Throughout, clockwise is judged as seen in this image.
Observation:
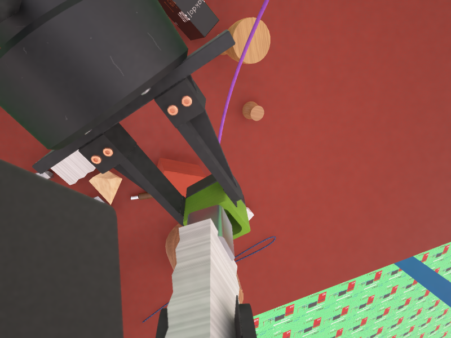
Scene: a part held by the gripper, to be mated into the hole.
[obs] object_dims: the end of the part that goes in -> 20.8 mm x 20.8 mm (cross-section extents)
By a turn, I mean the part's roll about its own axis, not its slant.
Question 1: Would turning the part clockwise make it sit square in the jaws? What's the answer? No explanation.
Yes
